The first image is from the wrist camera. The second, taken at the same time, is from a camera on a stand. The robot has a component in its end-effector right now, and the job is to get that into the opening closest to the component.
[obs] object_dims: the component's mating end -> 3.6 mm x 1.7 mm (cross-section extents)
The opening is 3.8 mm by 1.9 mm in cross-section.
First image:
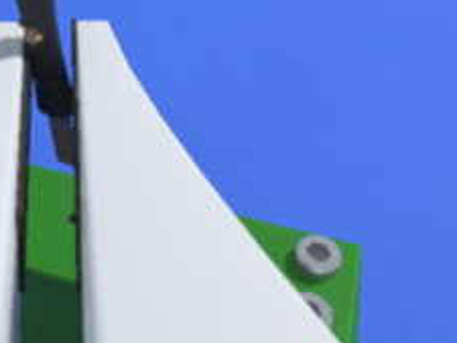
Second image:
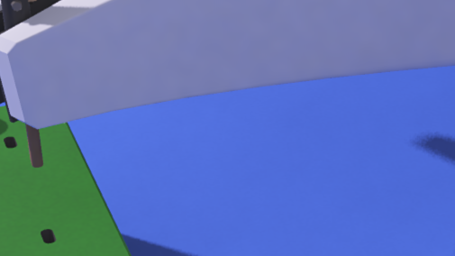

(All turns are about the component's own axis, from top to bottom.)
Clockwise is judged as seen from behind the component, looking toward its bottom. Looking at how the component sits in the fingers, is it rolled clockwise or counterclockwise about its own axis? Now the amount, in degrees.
Clockwise, 28°
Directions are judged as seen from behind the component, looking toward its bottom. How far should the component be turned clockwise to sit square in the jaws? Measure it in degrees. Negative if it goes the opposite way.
-28
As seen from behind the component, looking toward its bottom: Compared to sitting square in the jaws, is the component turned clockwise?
Yes
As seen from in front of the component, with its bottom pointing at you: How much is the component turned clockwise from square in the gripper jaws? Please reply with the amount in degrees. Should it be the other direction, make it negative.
-28
